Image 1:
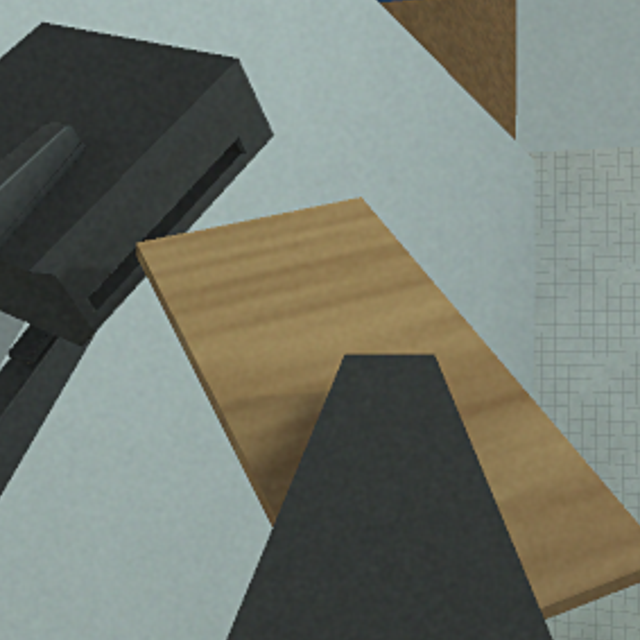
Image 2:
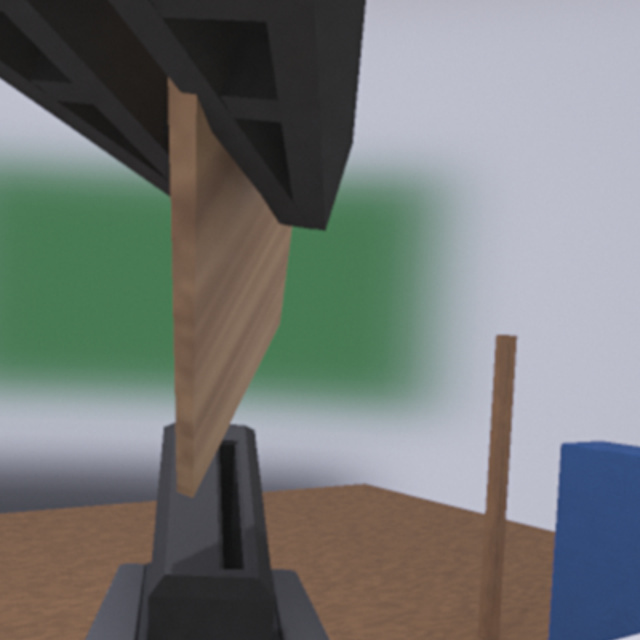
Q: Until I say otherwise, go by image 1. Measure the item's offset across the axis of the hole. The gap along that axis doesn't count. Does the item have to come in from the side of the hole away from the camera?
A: Yes
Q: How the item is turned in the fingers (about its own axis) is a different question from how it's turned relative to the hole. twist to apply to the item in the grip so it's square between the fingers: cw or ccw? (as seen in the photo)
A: cw
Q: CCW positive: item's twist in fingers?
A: +2°
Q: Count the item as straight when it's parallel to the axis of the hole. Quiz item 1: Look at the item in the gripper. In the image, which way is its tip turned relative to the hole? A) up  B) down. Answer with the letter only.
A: A
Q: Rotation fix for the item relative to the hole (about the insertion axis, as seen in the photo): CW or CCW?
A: CCW
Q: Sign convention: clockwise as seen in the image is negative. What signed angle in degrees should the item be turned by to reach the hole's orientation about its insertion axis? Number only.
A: 23
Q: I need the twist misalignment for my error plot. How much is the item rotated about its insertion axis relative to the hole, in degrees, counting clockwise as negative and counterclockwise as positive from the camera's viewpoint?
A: -23°
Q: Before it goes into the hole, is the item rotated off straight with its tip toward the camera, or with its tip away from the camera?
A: It's rotated with its tip away from the camera.
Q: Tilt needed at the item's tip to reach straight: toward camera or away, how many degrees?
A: Toward, 18°
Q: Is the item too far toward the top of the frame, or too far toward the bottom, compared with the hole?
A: Too far toward the top
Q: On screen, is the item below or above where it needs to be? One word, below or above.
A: above
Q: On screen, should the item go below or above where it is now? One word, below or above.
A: below
